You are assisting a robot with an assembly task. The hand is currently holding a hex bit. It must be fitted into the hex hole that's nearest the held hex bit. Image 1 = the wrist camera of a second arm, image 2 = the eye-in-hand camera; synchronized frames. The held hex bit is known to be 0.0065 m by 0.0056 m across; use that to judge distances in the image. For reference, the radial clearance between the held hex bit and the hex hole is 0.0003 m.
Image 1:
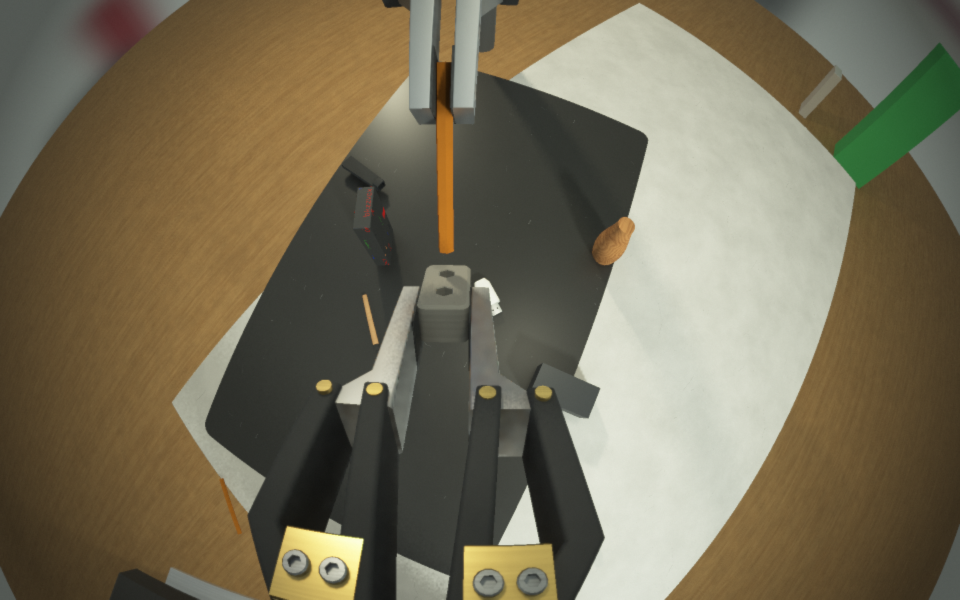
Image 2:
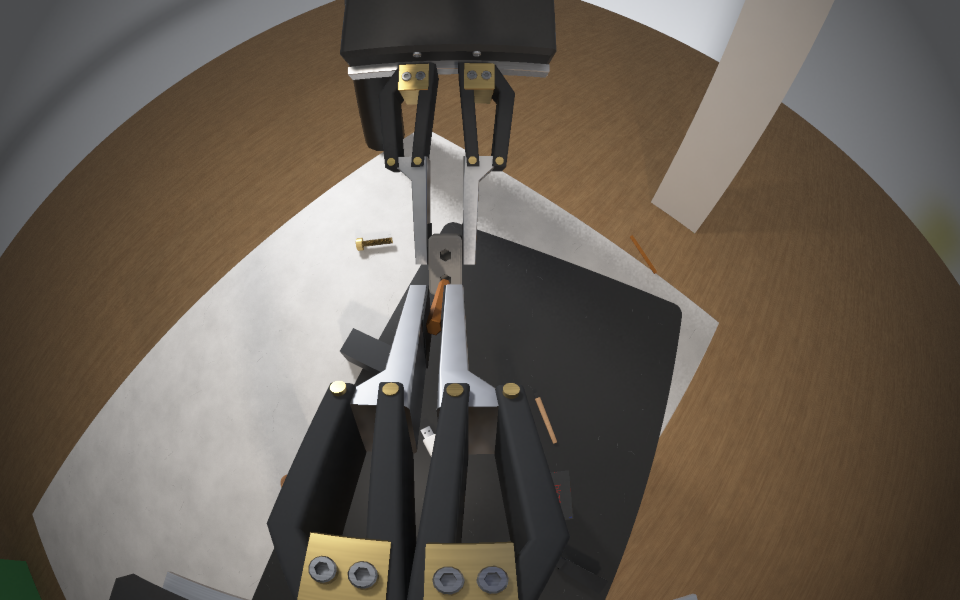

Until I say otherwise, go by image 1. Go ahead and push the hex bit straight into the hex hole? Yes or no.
No. Turn the hex bit 13° clockwise, as seen from its rear end. Then guide it straight in.
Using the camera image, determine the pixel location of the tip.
(446, 251)
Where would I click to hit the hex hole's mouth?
(446, 273)
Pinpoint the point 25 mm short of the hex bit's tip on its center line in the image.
(445, 191)
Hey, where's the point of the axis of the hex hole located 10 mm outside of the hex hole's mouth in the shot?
(446, 251)
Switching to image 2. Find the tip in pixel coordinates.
(444, 284)
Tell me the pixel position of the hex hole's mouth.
(445, 280)
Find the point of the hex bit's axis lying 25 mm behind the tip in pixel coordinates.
(441, 295)
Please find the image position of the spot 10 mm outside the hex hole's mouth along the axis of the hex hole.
(444, 284)
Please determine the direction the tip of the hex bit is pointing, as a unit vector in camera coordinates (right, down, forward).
[-0.04, -0.26, 0.97]
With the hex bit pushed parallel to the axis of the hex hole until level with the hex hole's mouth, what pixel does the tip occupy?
(445, 280)
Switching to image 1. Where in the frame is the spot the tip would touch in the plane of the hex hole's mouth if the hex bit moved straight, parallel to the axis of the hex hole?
(446, 273)
